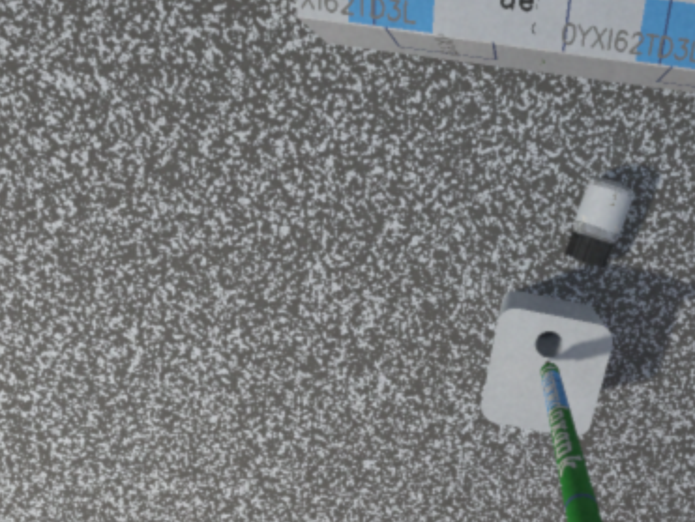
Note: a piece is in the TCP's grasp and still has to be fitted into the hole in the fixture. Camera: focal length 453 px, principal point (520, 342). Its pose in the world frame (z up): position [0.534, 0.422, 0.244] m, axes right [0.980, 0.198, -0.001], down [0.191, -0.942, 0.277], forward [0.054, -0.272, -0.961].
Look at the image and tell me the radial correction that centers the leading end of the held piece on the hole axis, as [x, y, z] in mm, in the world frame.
[-0.8, 7.5, 0.0]

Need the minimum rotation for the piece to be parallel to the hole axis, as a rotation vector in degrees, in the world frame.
[-2, -2, 0]

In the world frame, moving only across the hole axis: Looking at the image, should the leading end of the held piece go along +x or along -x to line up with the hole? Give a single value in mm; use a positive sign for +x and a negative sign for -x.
-0.8

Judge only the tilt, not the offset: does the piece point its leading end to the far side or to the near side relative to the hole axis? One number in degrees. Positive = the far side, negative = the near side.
-3

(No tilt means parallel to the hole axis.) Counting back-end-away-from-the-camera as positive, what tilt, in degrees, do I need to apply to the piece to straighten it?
-3 degrees

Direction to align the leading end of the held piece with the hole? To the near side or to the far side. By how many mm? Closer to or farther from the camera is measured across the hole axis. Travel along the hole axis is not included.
near side, 7.2 mm

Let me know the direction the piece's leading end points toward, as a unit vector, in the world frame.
[-0.04, 0.04, -1.00]

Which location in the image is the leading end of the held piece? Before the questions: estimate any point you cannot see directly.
(547, 361)

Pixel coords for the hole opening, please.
(549, 344)

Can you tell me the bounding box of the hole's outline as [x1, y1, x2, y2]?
[535, 330, 563, 357]

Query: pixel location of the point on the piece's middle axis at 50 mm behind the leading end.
(559, 412)

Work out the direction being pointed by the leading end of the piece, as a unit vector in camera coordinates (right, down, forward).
[-0.03, -0.32, 0.95]

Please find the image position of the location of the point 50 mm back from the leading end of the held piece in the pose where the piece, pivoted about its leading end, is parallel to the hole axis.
(555, 406)

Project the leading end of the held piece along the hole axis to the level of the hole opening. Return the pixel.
(547, 360)
